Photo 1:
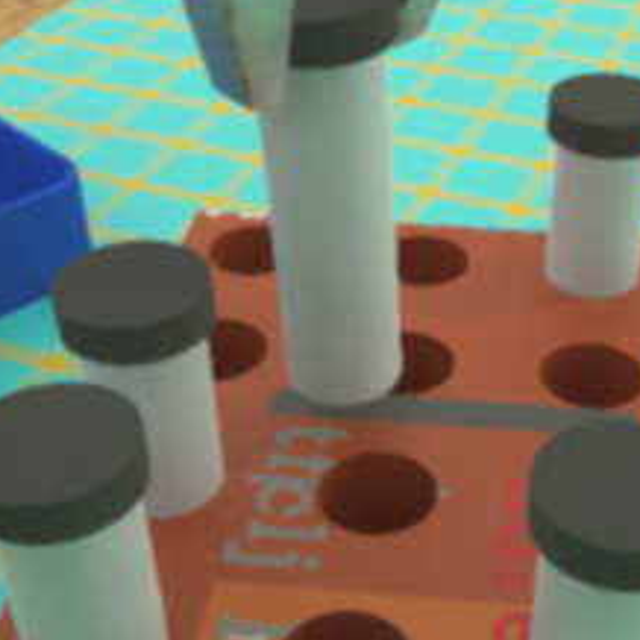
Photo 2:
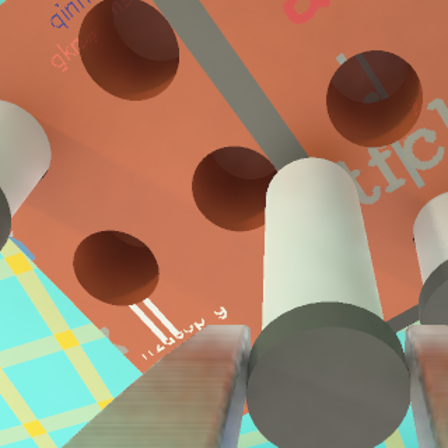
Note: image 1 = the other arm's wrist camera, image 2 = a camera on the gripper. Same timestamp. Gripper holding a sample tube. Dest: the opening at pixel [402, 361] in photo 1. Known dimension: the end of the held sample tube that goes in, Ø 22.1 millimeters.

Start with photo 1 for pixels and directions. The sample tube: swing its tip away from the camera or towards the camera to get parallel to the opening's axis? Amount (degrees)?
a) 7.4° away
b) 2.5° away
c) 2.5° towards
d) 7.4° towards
c
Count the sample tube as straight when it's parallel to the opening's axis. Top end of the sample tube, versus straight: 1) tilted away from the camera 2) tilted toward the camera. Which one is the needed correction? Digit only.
1
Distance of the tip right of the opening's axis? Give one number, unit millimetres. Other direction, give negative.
-11.7
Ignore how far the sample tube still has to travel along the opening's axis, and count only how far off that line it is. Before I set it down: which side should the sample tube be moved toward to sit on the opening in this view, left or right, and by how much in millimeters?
Right, 11.7 millimeters
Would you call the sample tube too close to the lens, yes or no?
Yes
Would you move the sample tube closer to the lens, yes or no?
No
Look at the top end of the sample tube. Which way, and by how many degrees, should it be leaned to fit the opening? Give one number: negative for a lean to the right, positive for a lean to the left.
-1.6°
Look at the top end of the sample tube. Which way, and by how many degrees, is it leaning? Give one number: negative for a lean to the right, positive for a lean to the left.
+1.6°
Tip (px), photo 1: (345, 371)
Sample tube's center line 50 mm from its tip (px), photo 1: (326, 147)
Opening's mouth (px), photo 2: (237, 190)
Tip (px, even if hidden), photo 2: (311, 200)
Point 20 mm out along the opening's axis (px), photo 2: (229, 224)
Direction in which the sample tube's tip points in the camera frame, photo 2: [-0.05, -0.56, 0.82]
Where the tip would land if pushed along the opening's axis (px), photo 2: (312, 185)
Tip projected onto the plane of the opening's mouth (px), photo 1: (346, 407)
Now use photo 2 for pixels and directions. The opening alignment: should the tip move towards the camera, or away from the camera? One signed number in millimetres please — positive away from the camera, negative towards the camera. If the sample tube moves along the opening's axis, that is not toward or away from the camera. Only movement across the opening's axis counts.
4.3
